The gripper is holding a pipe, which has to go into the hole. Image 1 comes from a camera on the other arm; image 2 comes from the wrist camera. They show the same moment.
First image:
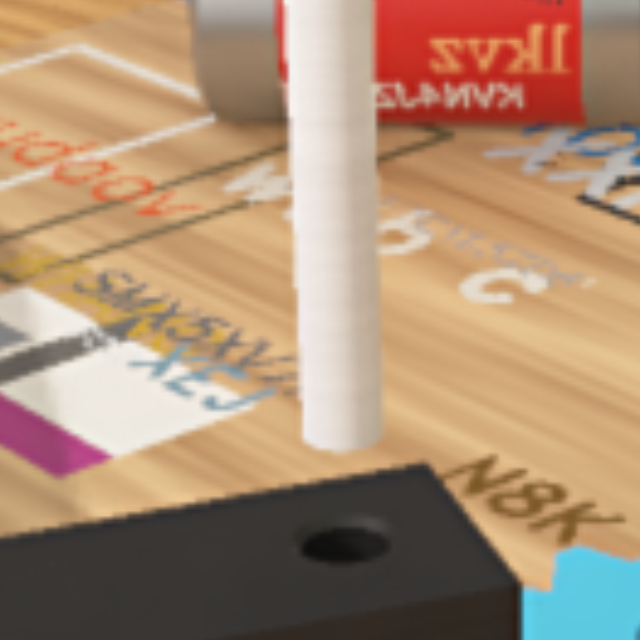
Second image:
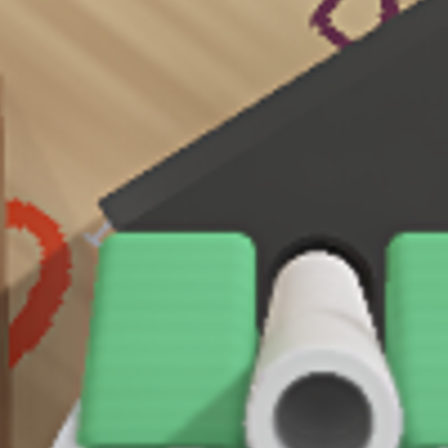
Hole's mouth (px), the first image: (345, 539)
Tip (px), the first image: (343, 433)
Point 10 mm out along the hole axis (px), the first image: (341, 427)
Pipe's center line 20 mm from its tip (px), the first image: (335, 194)
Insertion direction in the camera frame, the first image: [0.08, 0.84, 0.53]
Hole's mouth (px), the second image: (319, 290)
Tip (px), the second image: (316, 295)
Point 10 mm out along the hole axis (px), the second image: (320, 298)
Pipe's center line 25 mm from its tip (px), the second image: (318, 319)
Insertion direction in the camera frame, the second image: [0.00, -0.09, 1.00]
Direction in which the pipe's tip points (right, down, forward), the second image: [0.00, -0.09, 1.00]
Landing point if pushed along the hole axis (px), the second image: (316, 288)
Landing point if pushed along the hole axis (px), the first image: (347, 540)
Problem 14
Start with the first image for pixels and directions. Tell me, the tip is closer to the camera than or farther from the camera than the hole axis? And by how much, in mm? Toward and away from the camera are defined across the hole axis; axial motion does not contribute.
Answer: 0.2 mm closer
